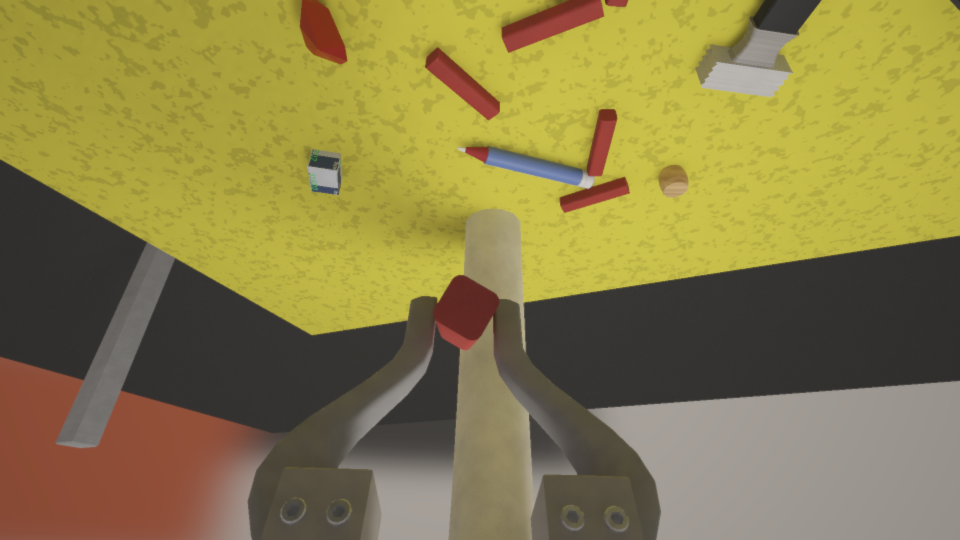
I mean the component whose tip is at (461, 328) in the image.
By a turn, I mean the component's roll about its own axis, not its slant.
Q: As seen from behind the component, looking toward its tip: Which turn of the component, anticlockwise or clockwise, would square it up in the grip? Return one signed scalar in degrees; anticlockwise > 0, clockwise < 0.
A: +28
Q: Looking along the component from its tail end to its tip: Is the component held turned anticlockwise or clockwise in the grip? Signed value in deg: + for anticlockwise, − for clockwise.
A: -28
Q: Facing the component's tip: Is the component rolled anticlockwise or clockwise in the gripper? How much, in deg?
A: anticlockwise, 28 degrees
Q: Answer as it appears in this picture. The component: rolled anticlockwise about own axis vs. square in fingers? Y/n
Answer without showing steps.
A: no
